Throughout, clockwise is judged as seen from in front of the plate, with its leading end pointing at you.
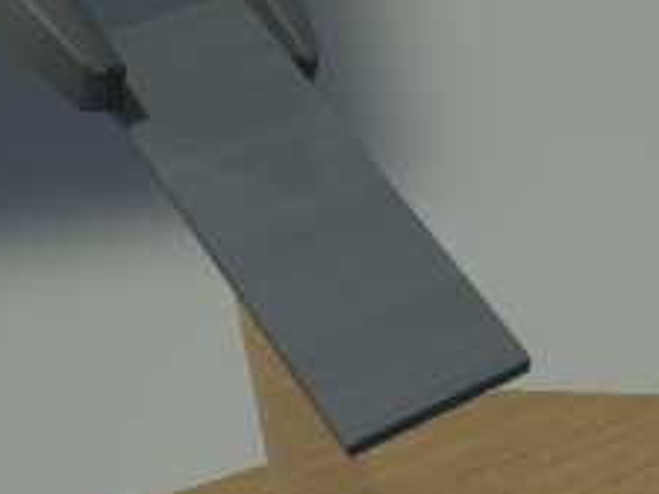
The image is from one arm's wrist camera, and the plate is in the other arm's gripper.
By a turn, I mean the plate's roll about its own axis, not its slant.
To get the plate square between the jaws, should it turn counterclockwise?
no
